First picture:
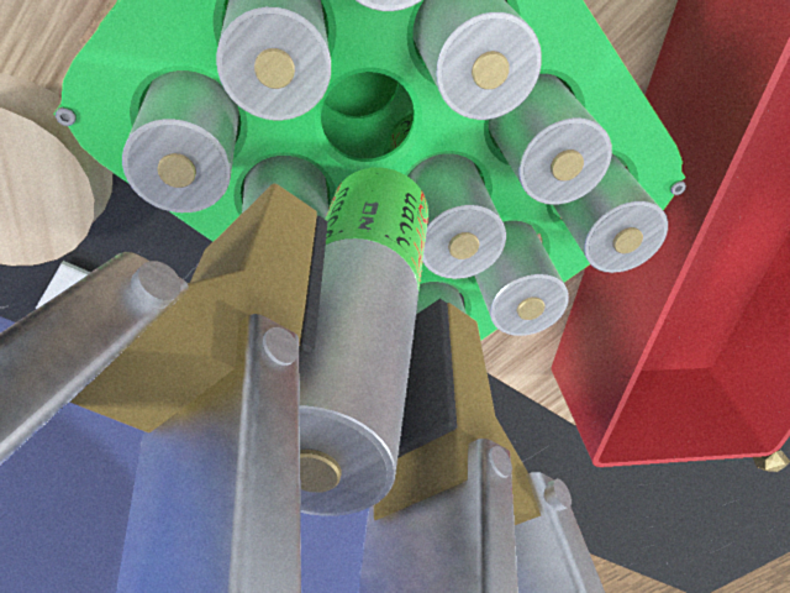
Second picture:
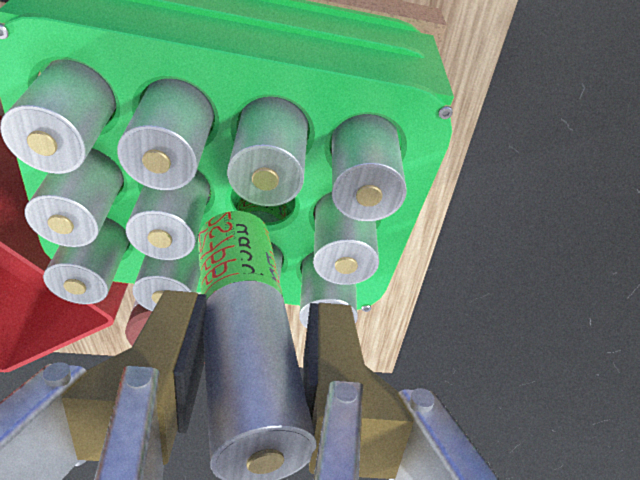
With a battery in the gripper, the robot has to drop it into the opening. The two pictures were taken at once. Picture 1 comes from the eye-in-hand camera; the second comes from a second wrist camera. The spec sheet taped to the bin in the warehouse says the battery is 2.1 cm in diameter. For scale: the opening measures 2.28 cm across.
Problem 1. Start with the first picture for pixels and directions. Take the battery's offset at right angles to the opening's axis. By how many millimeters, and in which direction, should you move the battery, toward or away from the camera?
9.2 mm toward the camera
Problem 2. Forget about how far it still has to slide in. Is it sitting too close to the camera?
No
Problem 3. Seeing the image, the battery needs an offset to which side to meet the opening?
The right
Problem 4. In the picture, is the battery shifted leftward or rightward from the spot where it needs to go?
It's shifted leftward.
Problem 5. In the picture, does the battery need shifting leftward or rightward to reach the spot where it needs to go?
It needs shifting rightward.
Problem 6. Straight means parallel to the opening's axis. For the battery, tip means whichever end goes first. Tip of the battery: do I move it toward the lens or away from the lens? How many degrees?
Toward the lens, 7°
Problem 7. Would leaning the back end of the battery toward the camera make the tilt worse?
Yes
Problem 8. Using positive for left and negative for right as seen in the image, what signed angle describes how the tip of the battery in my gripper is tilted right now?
-13°
